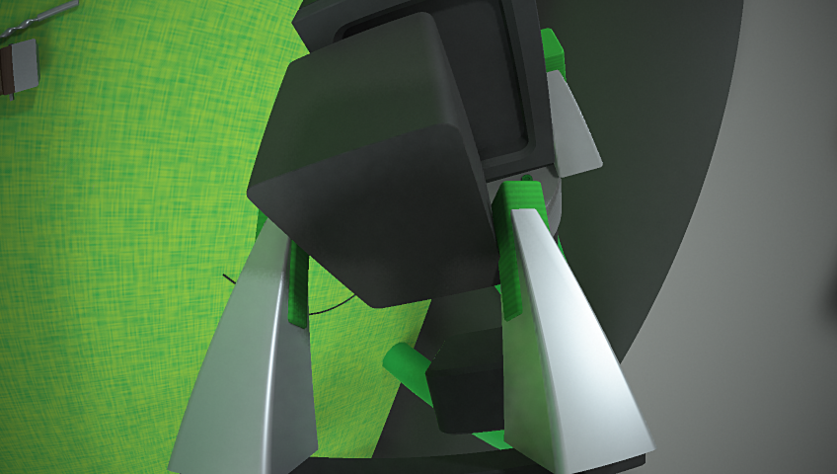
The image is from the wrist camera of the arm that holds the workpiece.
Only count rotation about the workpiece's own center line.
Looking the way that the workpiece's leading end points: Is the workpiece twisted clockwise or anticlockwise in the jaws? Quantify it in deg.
anticlockwise, 20 degrees

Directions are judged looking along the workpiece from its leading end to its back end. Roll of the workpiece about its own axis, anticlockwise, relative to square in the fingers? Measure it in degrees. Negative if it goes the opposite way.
-20

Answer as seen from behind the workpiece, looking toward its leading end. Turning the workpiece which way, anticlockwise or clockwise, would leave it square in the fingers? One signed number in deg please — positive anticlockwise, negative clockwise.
-20

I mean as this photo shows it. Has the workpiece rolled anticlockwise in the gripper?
yes
